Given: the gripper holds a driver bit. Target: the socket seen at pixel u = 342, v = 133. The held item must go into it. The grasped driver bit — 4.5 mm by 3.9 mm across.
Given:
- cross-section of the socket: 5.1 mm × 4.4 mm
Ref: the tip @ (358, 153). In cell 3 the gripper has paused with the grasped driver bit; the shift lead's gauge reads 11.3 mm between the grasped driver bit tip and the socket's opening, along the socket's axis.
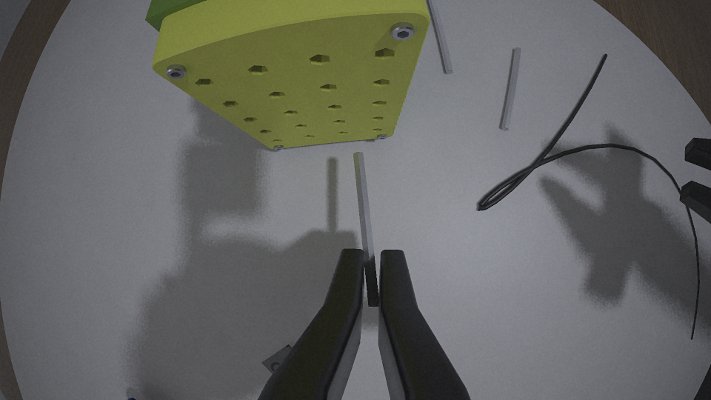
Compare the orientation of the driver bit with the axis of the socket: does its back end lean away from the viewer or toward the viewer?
Toward
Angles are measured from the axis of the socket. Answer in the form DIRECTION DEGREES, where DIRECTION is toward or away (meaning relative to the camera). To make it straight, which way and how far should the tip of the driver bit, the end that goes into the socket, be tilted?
toward 12
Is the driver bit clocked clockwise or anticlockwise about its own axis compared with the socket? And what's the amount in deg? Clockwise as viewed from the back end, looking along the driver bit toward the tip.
Can't tell exactly from this view: somewhere between 11° clockwise and 30° anticlockwise. I'd look again from closer, or from another side.
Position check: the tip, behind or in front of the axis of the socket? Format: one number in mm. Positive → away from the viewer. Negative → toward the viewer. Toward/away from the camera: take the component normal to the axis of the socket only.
-8.0
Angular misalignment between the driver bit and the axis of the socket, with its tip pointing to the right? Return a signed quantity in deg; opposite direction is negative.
-1
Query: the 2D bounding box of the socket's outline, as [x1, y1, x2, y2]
[337, 131, 347, 134]
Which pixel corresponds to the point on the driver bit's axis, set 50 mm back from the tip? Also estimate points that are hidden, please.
(371, 284)
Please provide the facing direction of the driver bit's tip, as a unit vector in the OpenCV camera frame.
[-0.09, -0.96, 0.26]
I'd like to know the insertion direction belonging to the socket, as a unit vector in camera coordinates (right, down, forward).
[-0.08, -1.00, 0.05]
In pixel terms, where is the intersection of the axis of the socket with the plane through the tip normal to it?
(344, 158)
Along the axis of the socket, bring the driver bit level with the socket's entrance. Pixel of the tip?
(355, 126)
